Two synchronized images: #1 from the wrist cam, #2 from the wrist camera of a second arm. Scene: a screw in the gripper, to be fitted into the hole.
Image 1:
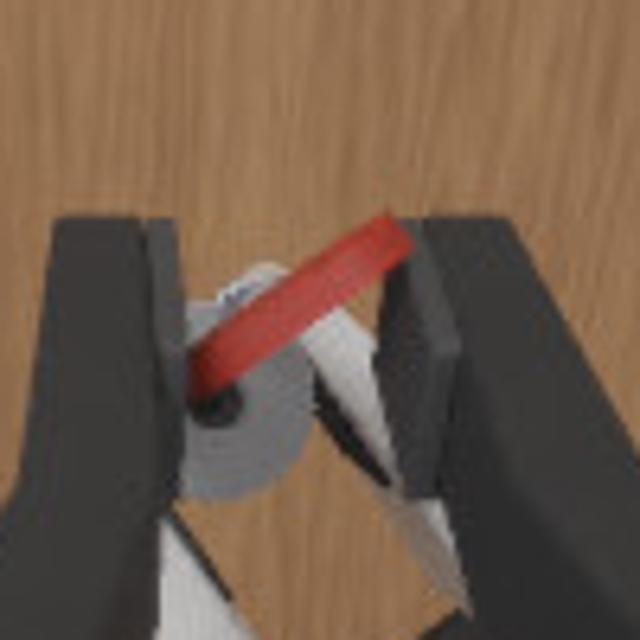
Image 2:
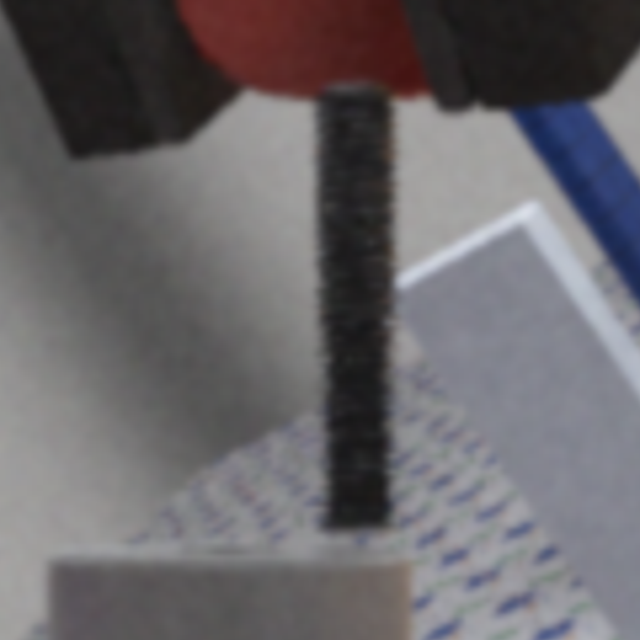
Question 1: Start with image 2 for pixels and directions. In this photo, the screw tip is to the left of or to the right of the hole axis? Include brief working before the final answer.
Tip at (359, 533), hole at (228, 550)
Gap along the axis ≈ 0.6 mm
Pushed straight in, it lands at (359, 544)
Its miss has a component of 130.1 px to the right
Scale that way ≈ 19.15 px/mm
Offset = 130.1 / 19.15 = 6.8 mm
So: Right
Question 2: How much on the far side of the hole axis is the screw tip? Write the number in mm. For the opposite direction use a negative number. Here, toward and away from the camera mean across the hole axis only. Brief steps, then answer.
Tip at (359, 533), hole at (228, 550)
Gap along the axis ≈ 0.6 mm
Pushed straight in, it lands at (359, 544)
Its miss has a component of 5.9 px further from the camera
Scale that way ≈ 0.98 px/mm
Offset = 5.9 / 0.98 = 6.0 mm
So: +6.0
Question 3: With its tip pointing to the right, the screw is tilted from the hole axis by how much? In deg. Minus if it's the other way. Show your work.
Tip at (359, 533)
20 mm back along its center line: (355, 165)
If it were straight, that would be at (355, 165)
The difference has a component of 0.0 px to the left
At about 18.11 px/mm, that's 0.0 / 18.11 = 0.0 mm
Its tail end leans asin(0.0 / 20) = 0° that way
So: 0
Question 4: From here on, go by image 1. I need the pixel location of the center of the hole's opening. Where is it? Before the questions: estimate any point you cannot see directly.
(215, 401)
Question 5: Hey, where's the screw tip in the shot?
(241, 306)
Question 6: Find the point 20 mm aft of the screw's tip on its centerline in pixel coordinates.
(268, 306)
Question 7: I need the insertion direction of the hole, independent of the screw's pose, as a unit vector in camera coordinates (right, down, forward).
[0.00, -0.01, 1.00]
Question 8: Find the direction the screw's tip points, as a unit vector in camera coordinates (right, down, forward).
[0.00, -0.01, 1.00]
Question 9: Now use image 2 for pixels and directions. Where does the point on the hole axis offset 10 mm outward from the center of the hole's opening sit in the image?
(228, 352)
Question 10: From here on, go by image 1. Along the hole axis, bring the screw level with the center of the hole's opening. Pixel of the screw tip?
(240, 306)
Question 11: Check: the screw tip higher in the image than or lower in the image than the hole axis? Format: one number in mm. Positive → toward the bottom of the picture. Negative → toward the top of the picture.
-8.8
